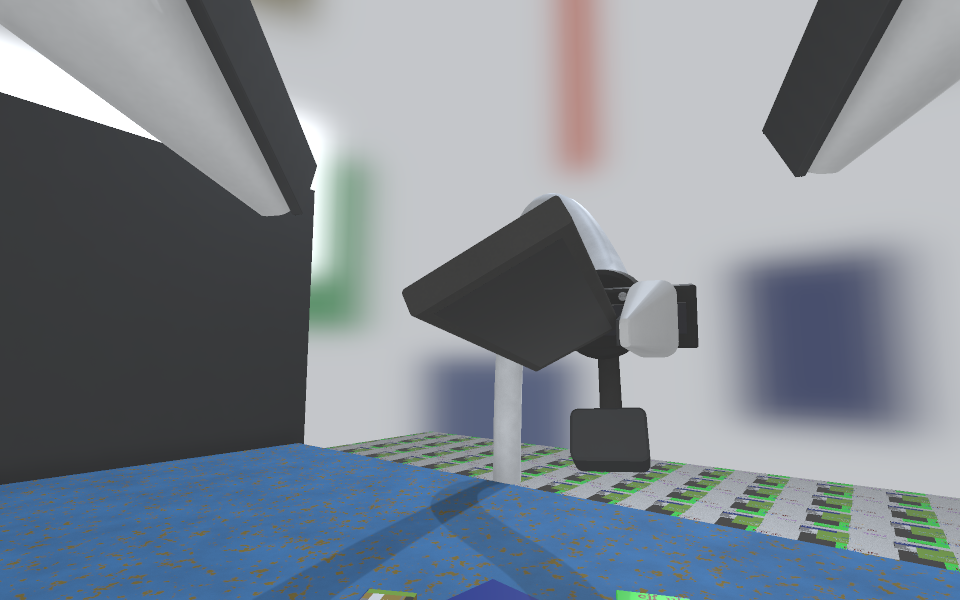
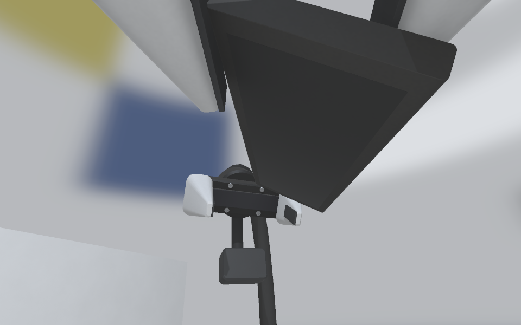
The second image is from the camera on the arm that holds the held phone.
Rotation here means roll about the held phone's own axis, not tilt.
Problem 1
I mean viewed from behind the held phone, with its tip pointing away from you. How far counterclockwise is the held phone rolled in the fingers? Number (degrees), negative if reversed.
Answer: -28.3

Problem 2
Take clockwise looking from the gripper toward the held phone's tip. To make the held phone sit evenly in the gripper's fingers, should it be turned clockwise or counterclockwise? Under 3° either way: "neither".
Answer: counterclockwise

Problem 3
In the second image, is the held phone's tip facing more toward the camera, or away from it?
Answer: away
